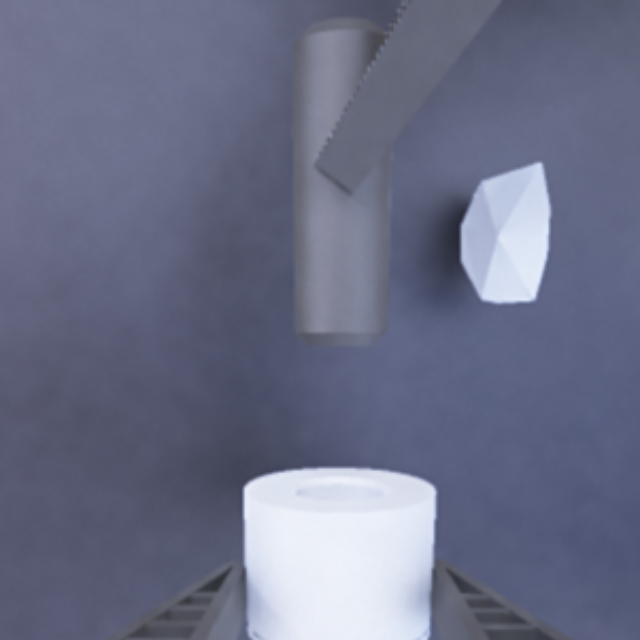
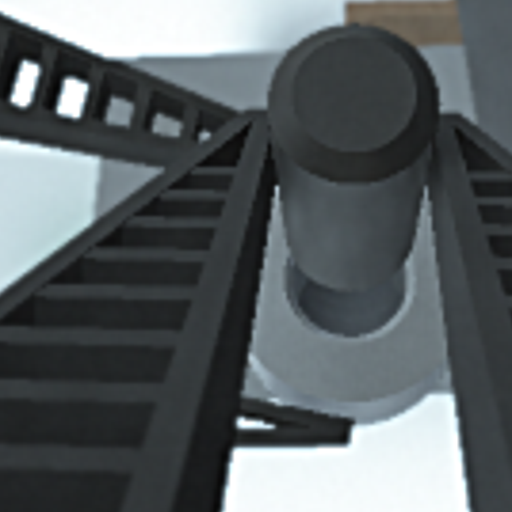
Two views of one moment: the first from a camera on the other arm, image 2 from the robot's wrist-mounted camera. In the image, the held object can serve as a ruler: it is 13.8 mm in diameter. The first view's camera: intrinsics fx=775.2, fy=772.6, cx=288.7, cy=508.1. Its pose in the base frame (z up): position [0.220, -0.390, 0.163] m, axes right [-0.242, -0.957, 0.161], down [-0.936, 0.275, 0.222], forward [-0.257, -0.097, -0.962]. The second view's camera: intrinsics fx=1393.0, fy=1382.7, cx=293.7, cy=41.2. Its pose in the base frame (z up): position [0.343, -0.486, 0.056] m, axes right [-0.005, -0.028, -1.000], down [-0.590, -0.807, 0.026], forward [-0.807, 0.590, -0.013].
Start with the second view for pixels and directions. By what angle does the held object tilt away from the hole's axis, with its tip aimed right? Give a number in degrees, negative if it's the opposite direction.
0
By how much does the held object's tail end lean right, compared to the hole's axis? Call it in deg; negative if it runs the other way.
0
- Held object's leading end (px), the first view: x=341, y=345
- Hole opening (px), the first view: x=339, y=488
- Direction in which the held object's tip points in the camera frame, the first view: [0.01, 0.97, 0.26]
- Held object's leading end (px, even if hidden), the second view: x=349, y=231
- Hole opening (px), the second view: x=349, y=277
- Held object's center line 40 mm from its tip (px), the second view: x=353, y=100
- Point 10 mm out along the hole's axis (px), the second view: x=350, y=258
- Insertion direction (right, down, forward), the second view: [0.03, 0.38, 0.92]
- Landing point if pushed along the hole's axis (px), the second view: x=349, y=277
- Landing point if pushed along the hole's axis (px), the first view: x=339, y=488
